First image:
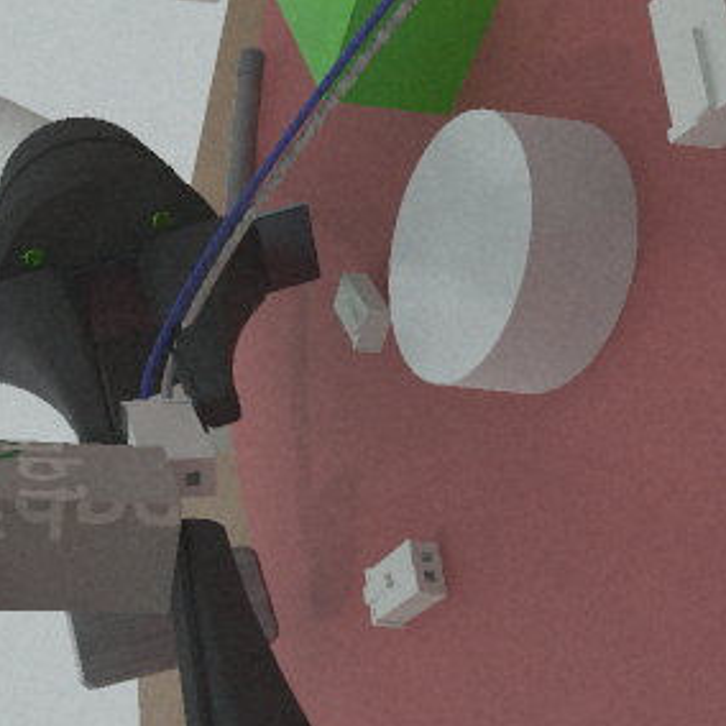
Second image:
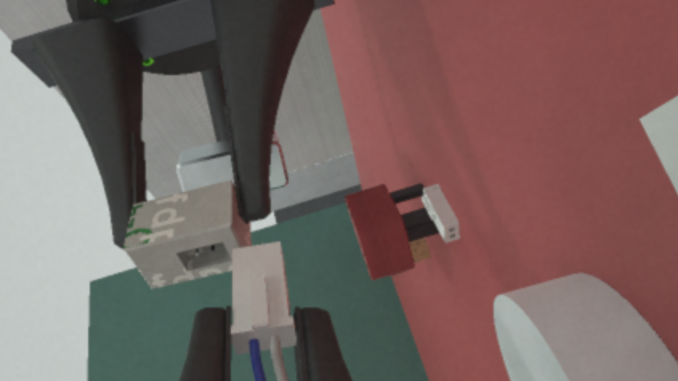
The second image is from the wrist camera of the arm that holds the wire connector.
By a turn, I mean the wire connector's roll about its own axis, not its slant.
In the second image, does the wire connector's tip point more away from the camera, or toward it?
Away
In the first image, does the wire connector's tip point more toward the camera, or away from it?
Toward
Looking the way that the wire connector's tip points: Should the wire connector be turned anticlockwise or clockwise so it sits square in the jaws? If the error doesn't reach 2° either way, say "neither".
Clockwise
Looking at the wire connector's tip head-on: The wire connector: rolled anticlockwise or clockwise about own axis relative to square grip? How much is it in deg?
13° clockwise
